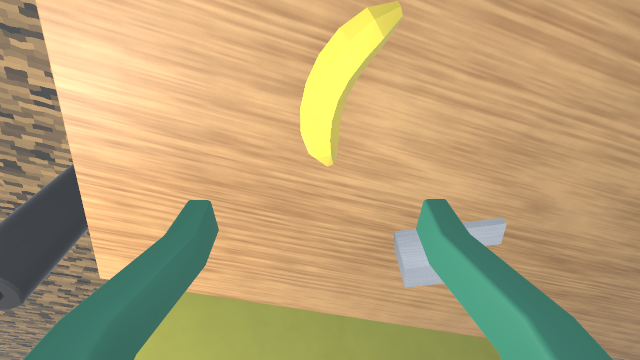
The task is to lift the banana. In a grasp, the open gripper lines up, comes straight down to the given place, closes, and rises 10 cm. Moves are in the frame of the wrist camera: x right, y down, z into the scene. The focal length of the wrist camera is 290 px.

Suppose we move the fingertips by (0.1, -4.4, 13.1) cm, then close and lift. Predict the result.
It's held firmly, and lifts cleanly.

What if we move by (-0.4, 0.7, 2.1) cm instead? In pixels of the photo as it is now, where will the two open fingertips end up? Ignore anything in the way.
(222, 225) and (398, 224)

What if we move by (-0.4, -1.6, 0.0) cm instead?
(205, 180) and (410, 179)

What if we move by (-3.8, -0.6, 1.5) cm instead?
(148, 200) and (332, 199)

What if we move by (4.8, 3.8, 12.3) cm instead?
(321, 242) and (426, 242)

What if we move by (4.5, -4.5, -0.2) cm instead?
(317, 113) and (524, 113)

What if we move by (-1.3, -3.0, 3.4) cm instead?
(213, 155) and (375, 155)

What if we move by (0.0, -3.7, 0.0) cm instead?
(215, 132) and (419, 131)

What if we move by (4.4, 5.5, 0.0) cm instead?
(314, 339) and (518, 338)
